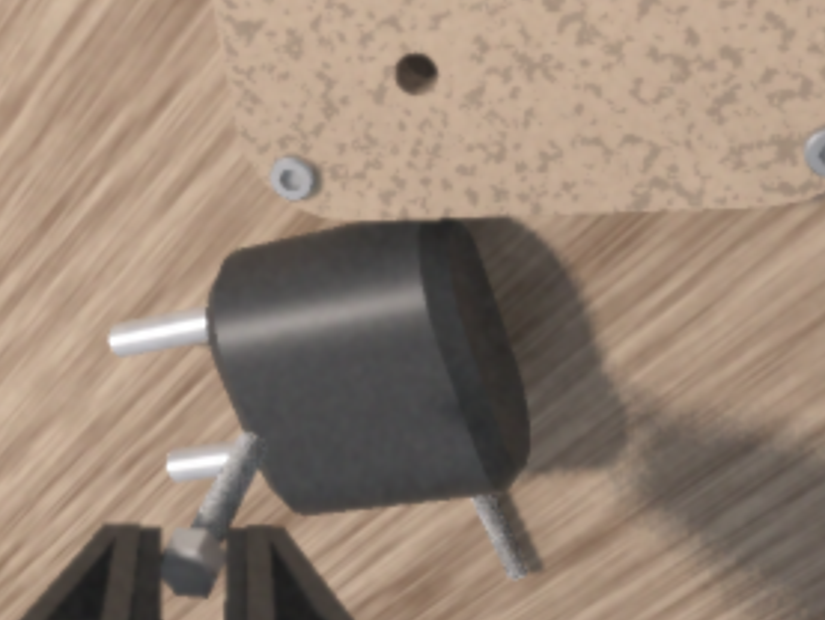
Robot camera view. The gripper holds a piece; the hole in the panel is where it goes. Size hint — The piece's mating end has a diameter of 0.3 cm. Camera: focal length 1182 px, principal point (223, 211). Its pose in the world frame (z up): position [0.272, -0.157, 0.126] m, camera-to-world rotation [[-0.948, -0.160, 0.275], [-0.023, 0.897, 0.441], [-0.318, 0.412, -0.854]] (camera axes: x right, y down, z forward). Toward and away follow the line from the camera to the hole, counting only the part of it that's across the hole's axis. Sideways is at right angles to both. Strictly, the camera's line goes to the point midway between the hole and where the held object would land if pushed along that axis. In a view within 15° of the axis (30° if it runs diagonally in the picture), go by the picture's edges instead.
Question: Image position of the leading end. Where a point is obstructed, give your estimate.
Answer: (251, 445)
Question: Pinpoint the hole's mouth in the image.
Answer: (416, 74)
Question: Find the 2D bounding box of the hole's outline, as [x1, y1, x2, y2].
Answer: [393, 52, 438, 95]
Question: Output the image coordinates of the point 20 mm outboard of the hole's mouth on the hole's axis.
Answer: (373, 150)
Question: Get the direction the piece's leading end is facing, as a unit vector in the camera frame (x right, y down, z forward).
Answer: [0.32, -0.41, 0.85]
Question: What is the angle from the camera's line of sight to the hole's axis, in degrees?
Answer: 21°
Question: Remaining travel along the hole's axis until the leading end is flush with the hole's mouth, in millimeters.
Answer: 26 mm
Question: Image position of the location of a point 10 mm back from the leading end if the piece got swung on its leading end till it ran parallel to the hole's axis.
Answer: (216, 515)
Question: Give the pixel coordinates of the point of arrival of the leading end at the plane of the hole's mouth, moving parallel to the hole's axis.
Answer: (322, 308)
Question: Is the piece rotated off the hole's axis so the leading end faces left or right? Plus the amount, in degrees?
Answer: 0°
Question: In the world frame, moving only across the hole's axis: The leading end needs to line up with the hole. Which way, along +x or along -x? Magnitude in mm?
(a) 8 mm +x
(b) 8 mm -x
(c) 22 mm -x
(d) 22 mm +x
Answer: b
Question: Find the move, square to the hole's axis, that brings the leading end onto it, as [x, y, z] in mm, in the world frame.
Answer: [-7.7, -27.9, 0.0]
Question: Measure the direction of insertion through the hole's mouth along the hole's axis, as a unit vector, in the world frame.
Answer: [0.00, 0.00, -1.00]
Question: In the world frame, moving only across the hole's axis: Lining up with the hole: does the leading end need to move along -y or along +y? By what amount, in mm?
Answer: -y, 28 mm
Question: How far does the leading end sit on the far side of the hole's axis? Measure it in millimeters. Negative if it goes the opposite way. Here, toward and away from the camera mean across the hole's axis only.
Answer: 29
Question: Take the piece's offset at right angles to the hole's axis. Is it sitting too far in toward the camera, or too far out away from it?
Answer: Too far out away from it
